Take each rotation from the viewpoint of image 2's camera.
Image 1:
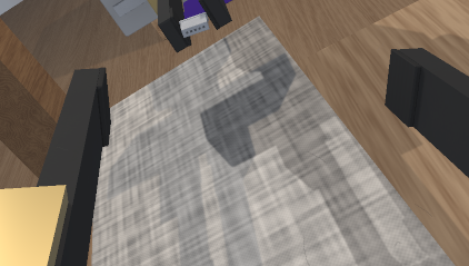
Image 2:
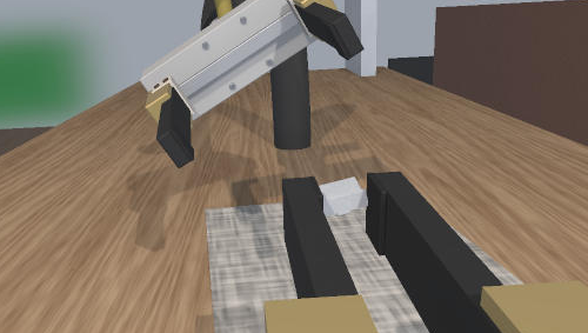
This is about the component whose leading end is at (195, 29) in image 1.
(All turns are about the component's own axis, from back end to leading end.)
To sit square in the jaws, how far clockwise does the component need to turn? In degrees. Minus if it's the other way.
12
